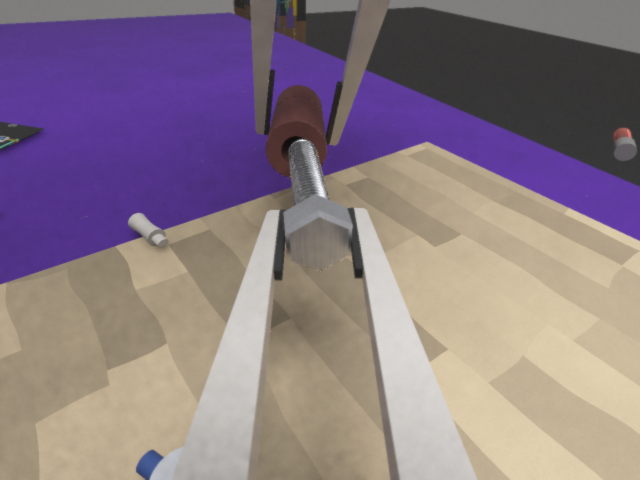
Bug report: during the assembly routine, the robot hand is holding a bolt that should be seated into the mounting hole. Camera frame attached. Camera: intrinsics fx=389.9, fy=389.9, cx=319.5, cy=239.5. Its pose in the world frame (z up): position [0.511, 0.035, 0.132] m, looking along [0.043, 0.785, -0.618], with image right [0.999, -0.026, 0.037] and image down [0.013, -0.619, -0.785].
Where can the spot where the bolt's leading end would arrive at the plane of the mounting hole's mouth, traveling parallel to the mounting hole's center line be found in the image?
(302, 147)
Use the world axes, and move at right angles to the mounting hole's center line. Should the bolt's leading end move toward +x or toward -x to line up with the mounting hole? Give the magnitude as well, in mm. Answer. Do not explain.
2.7 mm -x
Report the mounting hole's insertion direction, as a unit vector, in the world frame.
[0.00, 1.00, -0.08]
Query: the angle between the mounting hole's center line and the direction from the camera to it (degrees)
21
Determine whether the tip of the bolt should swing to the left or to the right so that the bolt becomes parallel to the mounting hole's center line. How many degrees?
5 deg right
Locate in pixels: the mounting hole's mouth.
(296, 150)
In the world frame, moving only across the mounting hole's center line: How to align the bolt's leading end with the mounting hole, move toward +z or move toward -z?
-z
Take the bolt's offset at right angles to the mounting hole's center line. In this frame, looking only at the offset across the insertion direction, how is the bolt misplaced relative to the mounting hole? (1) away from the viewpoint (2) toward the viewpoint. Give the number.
2
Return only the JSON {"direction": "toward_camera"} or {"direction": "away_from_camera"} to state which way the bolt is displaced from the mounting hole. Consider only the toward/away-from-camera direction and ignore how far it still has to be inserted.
{"direction": "toward_camera"}
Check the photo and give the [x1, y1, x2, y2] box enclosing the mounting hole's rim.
[281, 136, 311, 165]
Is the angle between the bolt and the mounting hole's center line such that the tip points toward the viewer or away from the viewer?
Toward
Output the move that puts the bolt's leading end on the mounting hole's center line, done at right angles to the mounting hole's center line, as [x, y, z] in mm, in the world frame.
[-2.7, -0.1, -1.5]
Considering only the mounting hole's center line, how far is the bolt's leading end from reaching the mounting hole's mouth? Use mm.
5.6 mm
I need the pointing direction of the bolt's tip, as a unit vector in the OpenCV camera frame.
[-0.11, -0.59, 0.80]
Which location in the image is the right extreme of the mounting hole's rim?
(311, 151)
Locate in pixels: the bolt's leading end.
(302, 152)
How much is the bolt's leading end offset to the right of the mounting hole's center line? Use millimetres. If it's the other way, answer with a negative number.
2.6
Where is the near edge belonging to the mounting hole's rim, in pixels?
(296, 136)
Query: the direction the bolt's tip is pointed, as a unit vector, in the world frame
[-0.08, 1.00, -0.04]
